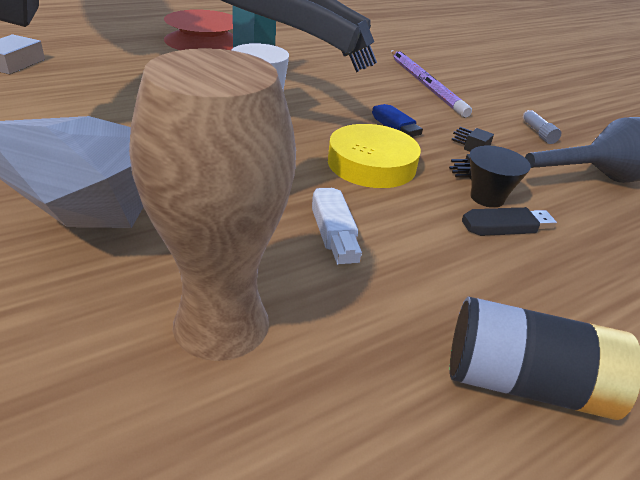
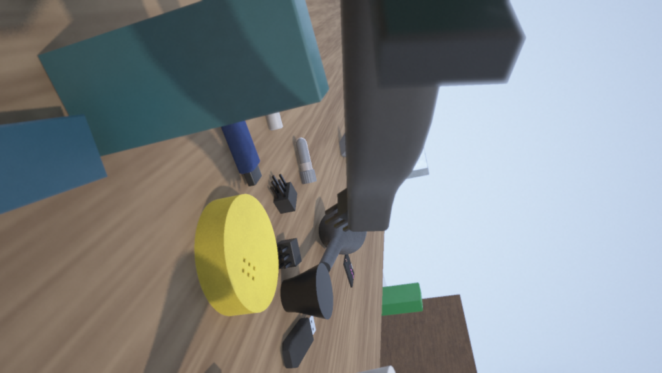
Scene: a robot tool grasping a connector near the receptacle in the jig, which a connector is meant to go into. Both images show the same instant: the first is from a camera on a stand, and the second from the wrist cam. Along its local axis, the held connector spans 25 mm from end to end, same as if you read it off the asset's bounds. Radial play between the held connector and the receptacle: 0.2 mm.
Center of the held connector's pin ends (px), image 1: (366, 67)
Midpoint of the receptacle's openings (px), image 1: (363, 148)
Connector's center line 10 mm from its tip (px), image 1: (359, 51)
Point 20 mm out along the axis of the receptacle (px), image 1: (367, 119)
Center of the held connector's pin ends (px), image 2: (335, 221)
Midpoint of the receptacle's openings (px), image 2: (249, 269)
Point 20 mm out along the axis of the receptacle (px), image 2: (288, 263)
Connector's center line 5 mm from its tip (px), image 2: (342, 217)
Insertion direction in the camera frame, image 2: [-0.95, 0.19, 0.24]
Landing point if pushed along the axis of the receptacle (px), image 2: (242, 237)
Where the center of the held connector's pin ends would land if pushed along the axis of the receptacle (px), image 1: (356, 137)

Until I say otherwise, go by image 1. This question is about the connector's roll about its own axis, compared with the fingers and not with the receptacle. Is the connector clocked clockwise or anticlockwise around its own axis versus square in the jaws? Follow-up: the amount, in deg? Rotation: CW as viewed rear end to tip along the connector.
0 deg

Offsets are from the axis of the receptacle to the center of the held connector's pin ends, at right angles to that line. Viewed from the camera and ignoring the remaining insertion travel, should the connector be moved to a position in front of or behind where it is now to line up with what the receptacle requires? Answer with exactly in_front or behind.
in_front

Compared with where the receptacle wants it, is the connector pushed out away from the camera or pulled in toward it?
Pushed out

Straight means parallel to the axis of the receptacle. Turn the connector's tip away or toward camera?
away

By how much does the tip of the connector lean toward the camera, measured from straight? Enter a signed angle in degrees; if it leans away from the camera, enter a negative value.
12°

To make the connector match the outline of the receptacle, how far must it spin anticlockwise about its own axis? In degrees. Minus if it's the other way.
0

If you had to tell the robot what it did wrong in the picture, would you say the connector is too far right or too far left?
I'd say it's too far left.

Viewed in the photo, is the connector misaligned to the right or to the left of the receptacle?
Left

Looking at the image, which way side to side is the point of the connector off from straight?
Right

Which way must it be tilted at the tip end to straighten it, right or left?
left

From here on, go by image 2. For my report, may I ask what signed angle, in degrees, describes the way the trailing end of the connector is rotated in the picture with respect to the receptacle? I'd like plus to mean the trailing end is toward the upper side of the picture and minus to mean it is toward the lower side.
+14°

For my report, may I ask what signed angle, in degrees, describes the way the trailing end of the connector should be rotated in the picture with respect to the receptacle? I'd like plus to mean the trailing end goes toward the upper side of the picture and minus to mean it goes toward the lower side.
-14°

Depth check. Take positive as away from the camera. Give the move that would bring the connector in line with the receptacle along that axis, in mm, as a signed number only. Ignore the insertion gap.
+3.1
